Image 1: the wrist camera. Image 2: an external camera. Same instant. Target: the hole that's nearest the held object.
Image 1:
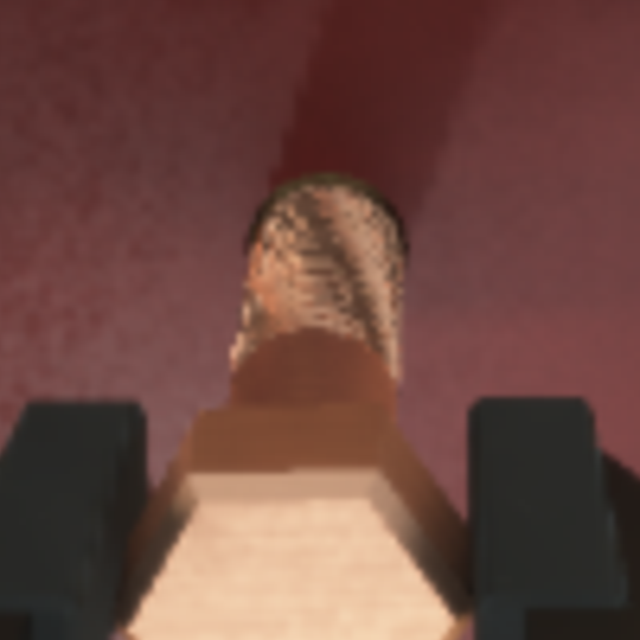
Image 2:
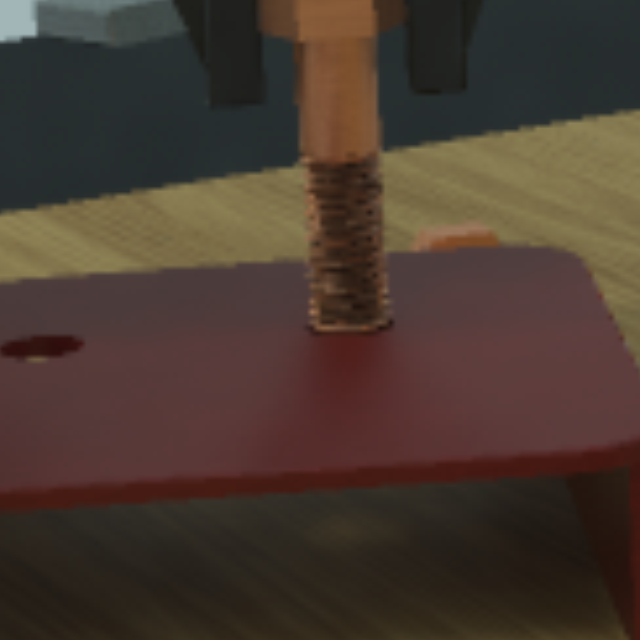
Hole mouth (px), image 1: (327, 248)
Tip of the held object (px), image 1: (328, 251)
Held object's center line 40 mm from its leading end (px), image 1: (296, 570)
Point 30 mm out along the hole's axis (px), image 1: (305, 469)
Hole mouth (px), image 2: (350, 325)
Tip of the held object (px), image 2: (350, 324)
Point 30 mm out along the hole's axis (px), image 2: (336, 85)
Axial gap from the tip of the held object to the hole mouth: 0.1 mm
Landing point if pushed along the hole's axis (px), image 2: (350, 325)
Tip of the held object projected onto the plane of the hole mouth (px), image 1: (328, 250)

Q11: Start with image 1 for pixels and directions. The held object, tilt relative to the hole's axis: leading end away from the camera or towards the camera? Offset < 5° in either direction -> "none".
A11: none

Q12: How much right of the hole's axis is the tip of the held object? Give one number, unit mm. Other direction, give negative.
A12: 0.1

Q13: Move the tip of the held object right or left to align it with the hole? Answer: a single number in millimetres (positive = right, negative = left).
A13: -0.1

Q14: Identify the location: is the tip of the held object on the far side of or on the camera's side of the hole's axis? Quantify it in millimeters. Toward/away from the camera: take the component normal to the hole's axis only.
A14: Far side, 0.1 mm
